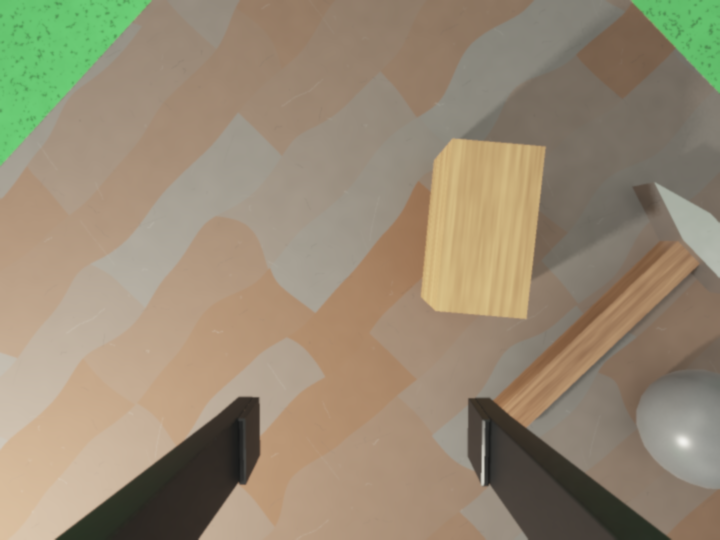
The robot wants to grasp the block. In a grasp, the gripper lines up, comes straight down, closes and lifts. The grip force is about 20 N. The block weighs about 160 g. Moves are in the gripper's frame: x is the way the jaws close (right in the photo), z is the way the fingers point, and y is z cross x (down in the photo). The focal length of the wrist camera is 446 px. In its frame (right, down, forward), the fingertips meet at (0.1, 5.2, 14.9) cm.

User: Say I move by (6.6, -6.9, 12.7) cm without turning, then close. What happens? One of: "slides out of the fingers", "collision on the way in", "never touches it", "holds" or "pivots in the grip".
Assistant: holds

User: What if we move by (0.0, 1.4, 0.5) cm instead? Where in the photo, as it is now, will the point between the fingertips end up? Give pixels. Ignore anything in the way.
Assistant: (363, 460)

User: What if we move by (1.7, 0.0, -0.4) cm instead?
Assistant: (416, 431)
